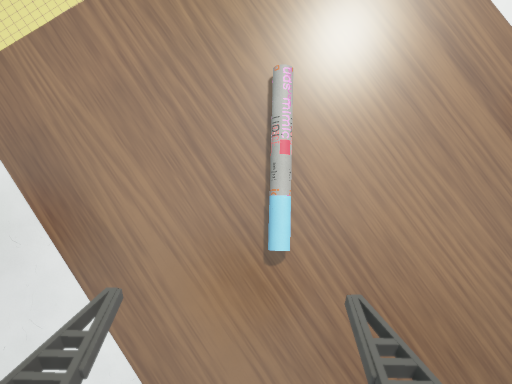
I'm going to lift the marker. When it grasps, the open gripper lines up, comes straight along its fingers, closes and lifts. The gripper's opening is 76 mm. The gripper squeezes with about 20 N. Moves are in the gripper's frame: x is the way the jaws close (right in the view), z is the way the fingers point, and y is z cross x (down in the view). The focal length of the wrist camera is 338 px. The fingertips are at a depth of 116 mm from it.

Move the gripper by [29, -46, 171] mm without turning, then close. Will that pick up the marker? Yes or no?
No

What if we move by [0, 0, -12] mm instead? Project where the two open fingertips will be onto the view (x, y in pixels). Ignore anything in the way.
[109, 322] and [354, 329]

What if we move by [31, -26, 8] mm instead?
[214, 218] and [446, 226]
